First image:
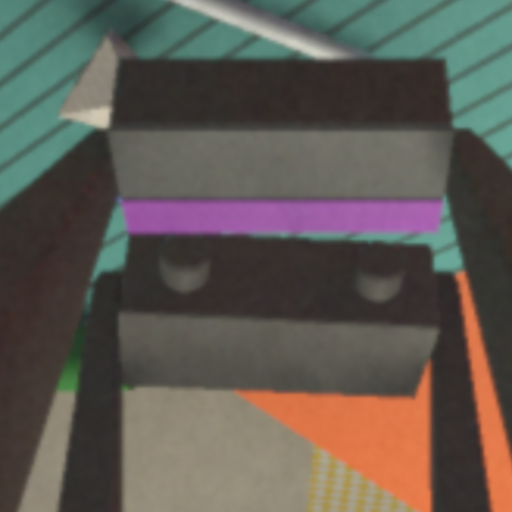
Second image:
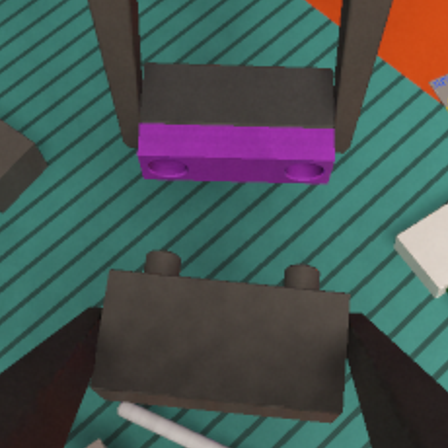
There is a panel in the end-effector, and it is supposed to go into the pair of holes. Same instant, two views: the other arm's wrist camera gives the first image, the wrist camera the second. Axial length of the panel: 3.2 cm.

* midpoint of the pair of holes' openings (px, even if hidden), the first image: [283, 196]
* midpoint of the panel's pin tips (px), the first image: [284, 254]
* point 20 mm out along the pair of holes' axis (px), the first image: [284, 269]
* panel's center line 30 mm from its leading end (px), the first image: [271, 344]
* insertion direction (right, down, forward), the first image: [0.00, -0.67, -0.74]
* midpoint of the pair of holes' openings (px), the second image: [236, 170]
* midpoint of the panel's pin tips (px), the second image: [233, 262]
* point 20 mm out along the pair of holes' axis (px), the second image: [234, 253]
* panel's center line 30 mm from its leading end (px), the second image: [218, 395]
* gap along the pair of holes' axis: 21 mm
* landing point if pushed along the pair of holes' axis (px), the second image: [235, 176]
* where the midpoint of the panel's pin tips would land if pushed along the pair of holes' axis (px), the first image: [282, 177]
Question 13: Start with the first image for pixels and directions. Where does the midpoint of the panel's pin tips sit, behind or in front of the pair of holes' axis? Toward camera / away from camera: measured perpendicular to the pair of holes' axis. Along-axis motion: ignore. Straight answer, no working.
behind
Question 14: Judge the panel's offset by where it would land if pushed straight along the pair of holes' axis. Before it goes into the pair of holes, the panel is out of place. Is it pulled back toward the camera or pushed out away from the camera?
Pushed out
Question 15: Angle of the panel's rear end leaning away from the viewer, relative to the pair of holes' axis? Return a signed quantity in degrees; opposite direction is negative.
-0.2
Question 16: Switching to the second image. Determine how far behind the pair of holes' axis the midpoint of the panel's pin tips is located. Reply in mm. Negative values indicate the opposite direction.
3
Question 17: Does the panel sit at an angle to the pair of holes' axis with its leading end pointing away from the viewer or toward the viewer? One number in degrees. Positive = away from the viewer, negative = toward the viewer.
0.3
